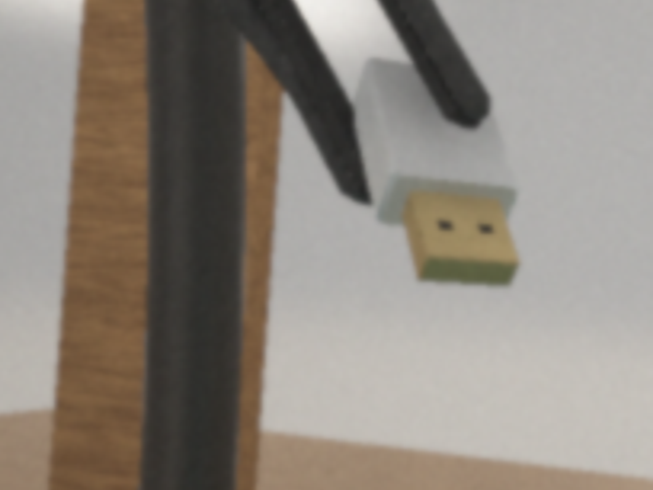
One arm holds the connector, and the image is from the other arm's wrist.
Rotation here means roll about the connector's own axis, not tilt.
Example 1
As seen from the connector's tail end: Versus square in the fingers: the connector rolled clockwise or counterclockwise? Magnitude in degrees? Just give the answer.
clockwise, 32°
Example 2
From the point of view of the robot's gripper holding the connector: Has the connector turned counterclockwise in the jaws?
no
